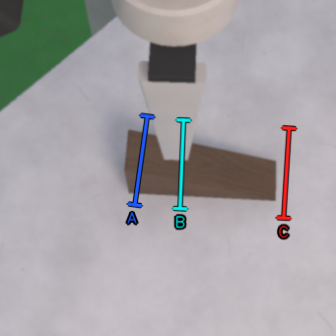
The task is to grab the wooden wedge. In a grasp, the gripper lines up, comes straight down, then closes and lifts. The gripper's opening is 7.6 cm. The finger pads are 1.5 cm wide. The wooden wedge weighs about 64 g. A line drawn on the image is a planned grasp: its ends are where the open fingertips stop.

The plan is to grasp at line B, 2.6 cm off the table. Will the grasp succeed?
Yes
